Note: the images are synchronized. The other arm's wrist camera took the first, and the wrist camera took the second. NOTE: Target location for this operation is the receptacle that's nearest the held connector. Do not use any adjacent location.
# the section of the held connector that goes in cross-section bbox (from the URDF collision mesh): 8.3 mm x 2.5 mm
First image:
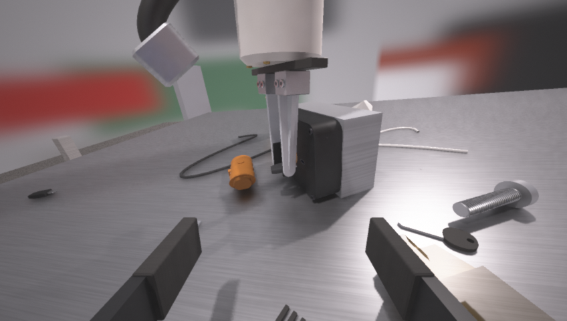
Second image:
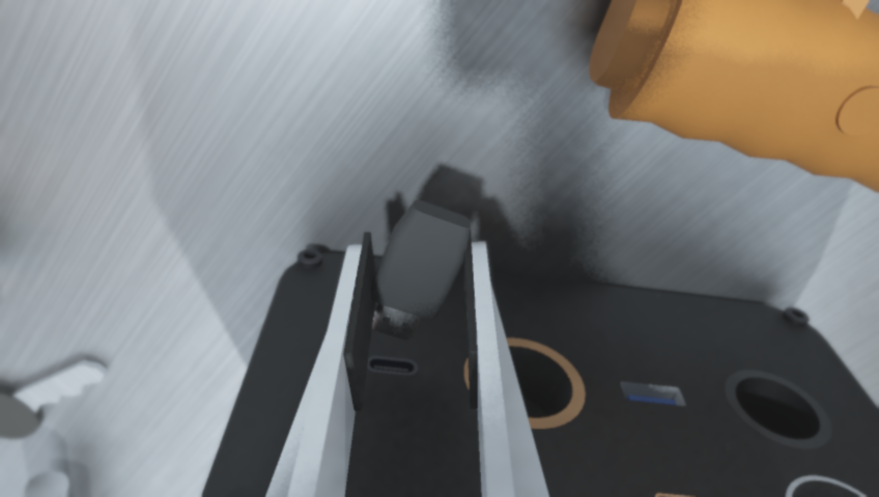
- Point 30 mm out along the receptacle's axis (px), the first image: [275, 168]
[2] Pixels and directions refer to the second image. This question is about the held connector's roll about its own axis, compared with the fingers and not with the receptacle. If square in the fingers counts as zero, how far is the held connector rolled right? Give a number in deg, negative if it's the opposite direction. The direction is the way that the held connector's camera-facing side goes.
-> 2
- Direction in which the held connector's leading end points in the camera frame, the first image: [0.98, -0.22, 0.03]
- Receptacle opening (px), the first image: [302, 161]
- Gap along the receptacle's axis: 8.0 mm
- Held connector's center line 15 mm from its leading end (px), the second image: [418, 267]
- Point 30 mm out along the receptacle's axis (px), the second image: [410, 236]
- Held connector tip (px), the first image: [296, 164]
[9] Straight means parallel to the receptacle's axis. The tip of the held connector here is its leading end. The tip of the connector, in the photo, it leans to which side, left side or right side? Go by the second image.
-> left
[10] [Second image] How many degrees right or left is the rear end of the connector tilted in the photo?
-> 13° right.
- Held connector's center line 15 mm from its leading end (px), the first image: [281, 167]
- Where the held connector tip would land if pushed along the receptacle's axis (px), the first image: [303, 162]
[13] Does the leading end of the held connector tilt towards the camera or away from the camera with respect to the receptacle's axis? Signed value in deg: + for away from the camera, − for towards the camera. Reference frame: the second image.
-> -6
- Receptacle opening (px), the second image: [391, 365]
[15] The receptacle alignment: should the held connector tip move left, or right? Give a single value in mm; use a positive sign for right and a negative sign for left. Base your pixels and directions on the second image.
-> 1.2
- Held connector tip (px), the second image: [390, 332]
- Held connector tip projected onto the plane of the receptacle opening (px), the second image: [385, 363]
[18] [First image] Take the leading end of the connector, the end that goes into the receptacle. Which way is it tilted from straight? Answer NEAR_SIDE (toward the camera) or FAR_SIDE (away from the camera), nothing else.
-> NEAR_SIDE
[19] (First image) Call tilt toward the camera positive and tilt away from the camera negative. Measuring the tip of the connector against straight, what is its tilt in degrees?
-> +15°
